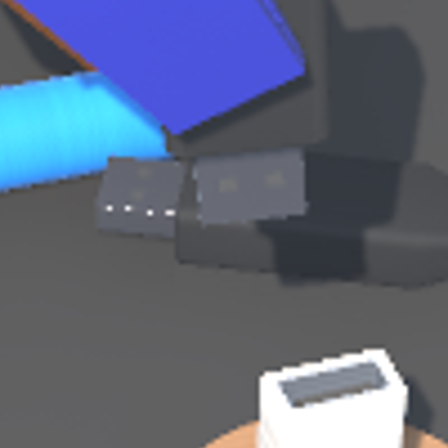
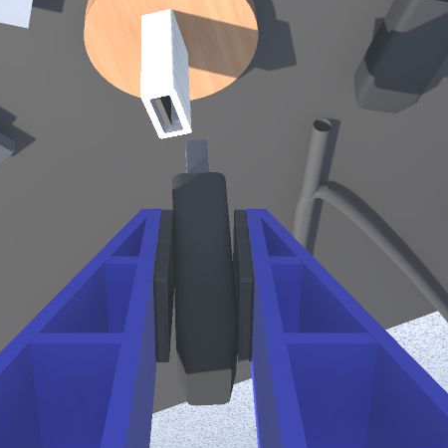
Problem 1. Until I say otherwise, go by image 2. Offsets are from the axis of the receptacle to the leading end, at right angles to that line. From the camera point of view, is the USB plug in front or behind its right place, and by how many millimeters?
In front, 9.8 mm
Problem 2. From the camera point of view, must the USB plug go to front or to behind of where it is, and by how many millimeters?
To behind, 9.8 mm
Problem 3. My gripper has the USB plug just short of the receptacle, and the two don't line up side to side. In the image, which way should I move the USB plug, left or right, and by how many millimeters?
Left, 6.2 mm
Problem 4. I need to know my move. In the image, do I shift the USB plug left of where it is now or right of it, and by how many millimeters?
Left of it, 6.2 mm
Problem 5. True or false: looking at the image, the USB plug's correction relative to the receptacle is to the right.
False
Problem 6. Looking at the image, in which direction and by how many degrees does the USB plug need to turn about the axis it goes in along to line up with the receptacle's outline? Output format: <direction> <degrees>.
counterclockwise 14
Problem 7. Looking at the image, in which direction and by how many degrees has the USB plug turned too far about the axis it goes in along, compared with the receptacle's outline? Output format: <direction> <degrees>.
clockwise 14
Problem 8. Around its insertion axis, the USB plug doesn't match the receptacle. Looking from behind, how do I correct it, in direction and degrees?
Counter-clockwise by 14°
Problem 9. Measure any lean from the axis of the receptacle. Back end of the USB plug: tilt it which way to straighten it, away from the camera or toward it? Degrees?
Away from the camera, 5°
